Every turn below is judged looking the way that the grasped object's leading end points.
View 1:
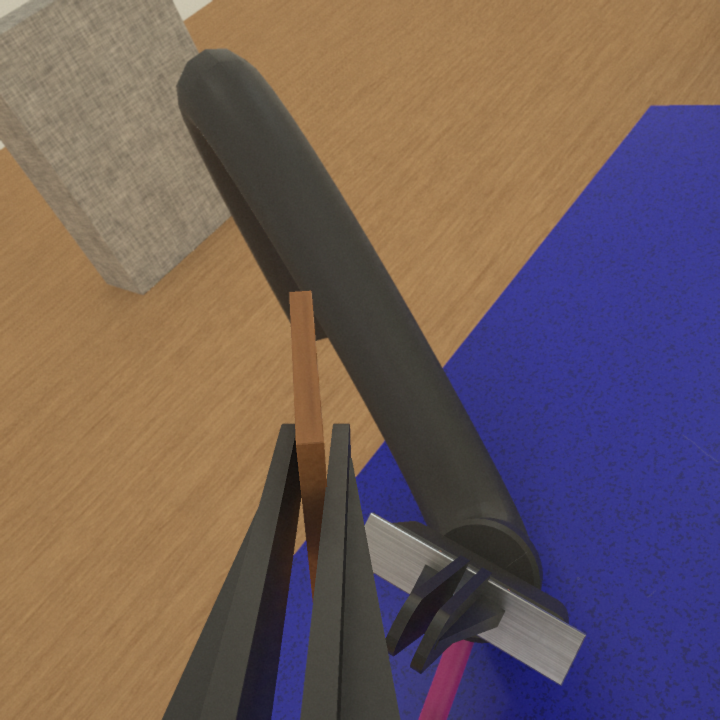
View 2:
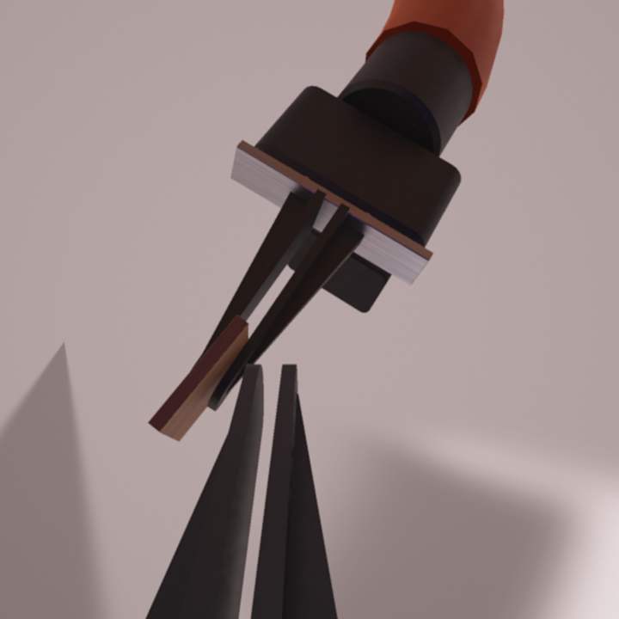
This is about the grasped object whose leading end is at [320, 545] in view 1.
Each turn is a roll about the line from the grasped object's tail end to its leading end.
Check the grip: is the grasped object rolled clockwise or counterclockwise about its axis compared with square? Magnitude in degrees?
6° counterclockwise

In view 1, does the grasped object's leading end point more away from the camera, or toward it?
Away

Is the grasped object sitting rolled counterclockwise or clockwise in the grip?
Counterclockwise

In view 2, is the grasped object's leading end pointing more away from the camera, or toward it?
Toward
